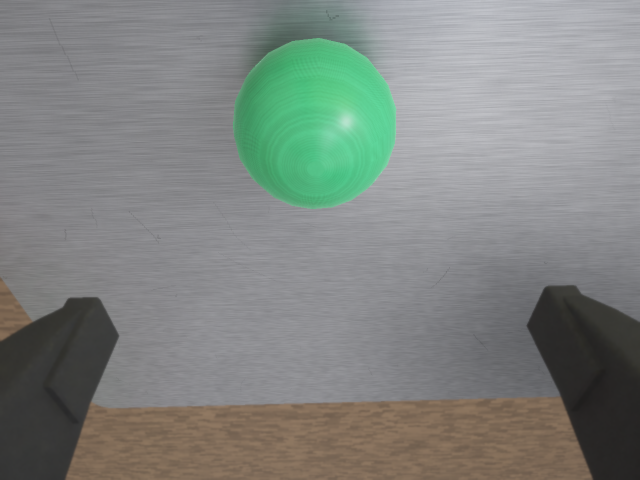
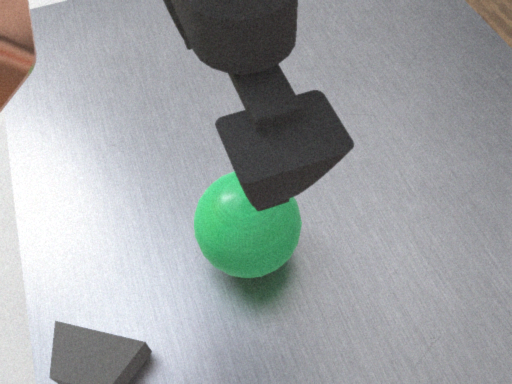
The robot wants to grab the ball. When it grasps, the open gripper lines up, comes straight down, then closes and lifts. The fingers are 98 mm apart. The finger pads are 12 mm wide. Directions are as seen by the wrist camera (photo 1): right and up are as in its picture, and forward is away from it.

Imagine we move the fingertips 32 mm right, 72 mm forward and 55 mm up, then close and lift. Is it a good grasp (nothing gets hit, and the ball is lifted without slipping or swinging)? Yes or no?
No

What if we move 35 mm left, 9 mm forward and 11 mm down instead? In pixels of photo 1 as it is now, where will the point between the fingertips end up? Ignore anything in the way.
[184, 348]

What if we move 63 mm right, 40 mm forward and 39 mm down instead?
[513, 411]

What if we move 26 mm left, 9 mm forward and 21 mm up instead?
[217, 224]

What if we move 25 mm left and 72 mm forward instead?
[260, 281]

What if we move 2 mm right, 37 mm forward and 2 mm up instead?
[327, 285]

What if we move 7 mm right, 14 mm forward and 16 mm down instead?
[346, 361]

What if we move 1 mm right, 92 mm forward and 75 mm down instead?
[322, 443]

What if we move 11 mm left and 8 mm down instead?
[275, 345]
